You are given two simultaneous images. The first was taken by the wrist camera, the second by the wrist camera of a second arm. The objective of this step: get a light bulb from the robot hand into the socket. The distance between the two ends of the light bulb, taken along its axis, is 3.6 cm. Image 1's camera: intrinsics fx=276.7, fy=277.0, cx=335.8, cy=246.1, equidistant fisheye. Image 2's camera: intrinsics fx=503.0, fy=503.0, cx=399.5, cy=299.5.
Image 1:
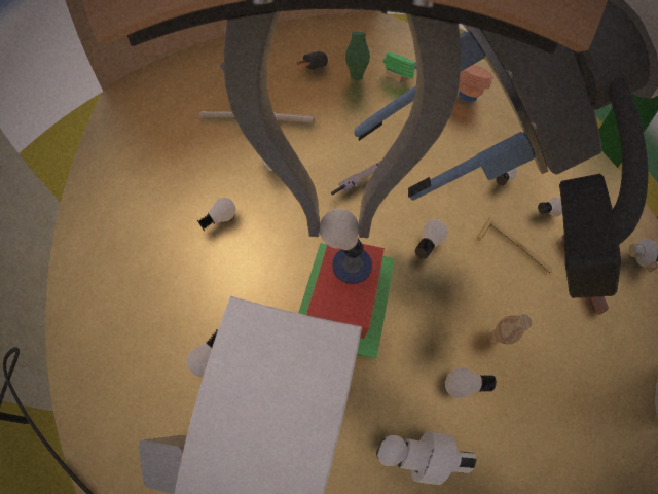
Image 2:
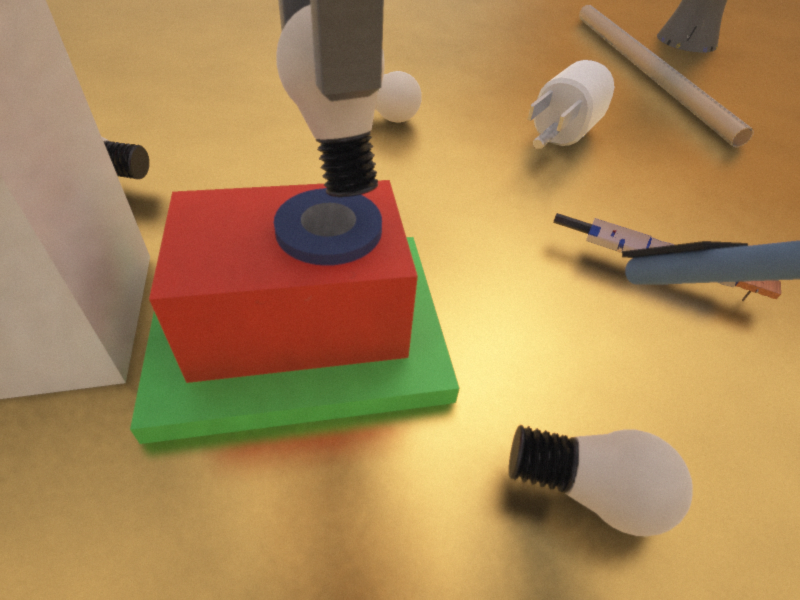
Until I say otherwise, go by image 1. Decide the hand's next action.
Swing the light bulb's top 21 degrees to the right and 5 degrees further from the camera, pivoting on its lower end. Shift the light bulb 5.6 mm nearer to the camera. Then guide it straight in.
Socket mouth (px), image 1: (352, 263)
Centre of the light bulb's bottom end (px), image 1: (354, 249)
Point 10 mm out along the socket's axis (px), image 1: (353, 255)
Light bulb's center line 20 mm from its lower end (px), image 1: (342, 233)
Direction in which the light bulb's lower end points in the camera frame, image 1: [0.37, 0.45, 0.81]
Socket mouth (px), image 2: (328, 219)
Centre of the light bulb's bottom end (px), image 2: (352, 189)
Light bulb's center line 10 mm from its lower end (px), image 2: (344, 142)
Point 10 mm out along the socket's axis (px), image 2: (326, 181)
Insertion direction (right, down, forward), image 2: [-0.06, 0.69, 0.73]
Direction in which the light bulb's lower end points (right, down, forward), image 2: [0.12, 0.88, 0.46]
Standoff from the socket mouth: 7.2 mm
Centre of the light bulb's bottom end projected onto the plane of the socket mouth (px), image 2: (352, 216)
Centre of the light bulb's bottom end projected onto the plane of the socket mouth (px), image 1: (353, 255)
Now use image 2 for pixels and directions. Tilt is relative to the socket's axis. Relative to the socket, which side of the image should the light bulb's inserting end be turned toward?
Left
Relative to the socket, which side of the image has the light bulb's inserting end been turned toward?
Right
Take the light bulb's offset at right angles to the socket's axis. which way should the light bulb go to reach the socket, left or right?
left
